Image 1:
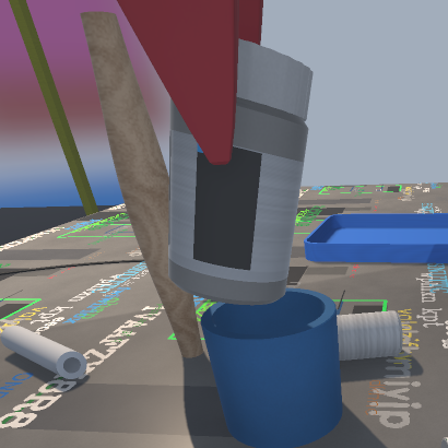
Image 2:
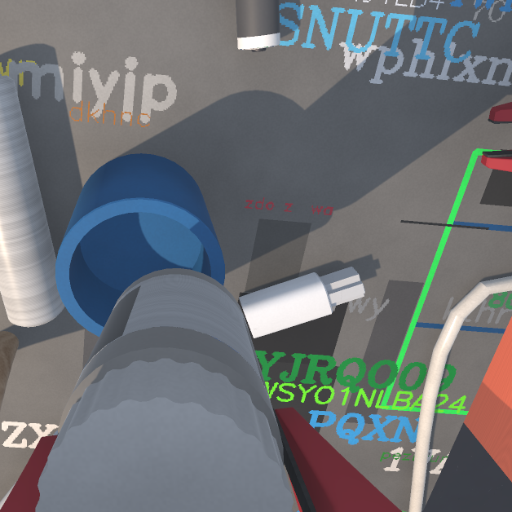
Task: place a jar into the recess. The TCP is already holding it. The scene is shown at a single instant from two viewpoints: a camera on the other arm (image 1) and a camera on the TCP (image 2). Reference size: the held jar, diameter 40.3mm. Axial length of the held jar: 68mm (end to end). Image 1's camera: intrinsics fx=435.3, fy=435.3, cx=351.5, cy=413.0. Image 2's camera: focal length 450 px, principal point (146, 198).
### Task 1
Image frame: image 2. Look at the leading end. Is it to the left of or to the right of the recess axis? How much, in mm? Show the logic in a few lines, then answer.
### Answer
Leading end at (177, 332), recess at (140, 277)
Gap along the axis ≈ 13.3 mm
Pushed straight in, it lands at (174, 306)
Its miss has a component of 32.6 px to the right
Scale that way ≈ 3.14 px/mm
Offset = 32.6 / 3.14 = 10.4 mm
Answer: Right, 10.4 mm

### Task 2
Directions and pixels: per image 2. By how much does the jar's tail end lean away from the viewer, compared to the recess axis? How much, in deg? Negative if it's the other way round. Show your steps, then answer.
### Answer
If it were straight, the jar would be seen about 38° from end-on
It's seen about 23° from end-on
Its tail end leans 38 - 23 = 15° toward the viewer, so its leading end points away from the viewer
Answer: -15

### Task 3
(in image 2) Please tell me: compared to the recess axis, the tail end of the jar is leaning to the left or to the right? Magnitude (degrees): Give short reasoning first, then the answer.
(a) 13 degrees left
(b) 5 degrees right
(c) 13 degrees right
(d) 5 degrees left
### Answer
Leading end at (177, 332)
50 mm back along its center line: (168, 442)
If it were straight, that would be at (195, 499)
The difference has a component of 24.4 px to the left
At about 5.31 px/mm, that's 24.4 / 5.31 = 4.6 mm
Its tail end leans asin(4.6 / 50) = 5° that way, so its leading end points to the right
Answer: d

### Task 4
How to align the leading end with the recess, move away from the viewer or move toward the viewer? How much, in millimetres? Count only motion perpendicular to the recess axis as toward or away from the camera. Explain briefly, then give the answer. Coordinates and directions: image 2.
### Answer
Image 2: leading end at (177, 332), recess at (140, 277)
Image 1: leading end at (228, 287), recess at (269, 310)
Let g be the gap along the axis, d the offset away from image 2's camera, and s the offset to the right in image 2
s ≈ 10.4 mm
In image 2 it looks 16.0 mm out along the axis: 0.51 g + 0.86 d - 0.06 s = 16.0
In image 1 it looks 9.5 mm out along the axis: 0.93 g + 0.06 d - 0.35 s = 9.5
Solving: g = 13.4 mm, d = 11.4 mm
Answer: Toward, 11.4 mm
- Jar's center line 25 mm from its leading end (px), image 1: (234, 213)
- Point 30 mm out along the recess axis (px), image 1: (256, 230)
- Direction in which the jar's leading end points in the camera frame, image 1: [-0.21, 0.85, 0.48]
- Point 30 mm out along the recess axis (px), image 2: (139, 339)
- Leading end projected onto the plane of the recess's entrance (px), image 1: (235, 322)
